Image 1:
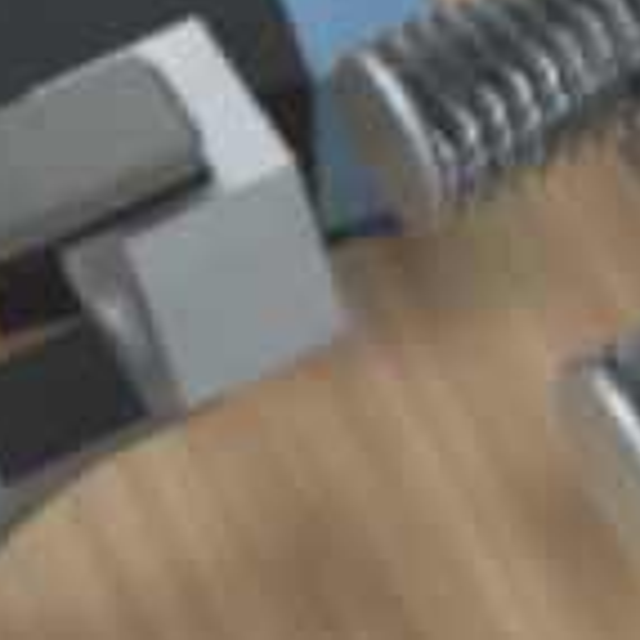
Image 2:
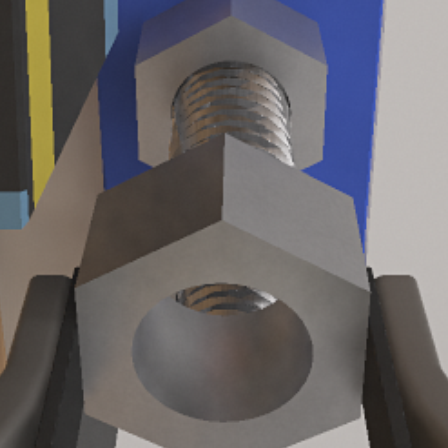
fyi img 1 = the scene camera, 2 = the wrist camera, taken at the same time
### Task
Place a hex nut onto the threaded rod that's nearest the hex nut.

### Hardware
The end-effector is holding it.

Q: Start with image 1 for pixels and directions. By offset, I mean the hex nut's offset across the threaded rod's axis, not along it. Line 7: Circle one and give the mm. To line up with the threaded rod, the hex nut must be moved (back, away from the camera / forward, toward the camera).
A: Forward, toward the camera, 2.7 mm
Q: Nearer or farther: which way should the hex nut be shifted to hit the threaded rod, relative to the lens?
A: Nearer
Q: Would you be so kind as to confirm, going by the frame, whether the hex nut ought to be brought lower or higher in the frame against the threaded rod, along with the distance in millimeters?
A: Lower, 1.8 mm
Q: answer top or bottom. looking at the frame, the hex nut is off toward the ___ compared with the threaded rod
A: top
